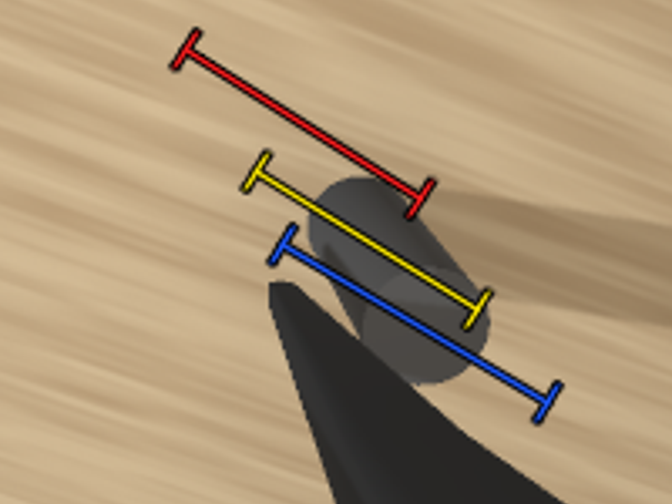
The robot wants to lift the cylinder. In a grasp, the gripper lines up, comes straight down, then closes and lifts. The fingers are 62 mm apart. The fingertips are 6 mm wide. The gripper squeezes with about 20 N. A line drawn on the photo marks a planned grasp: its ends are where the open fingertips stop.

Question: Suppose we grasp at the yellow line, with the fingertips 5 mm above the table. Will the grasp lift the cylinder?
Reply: Yes
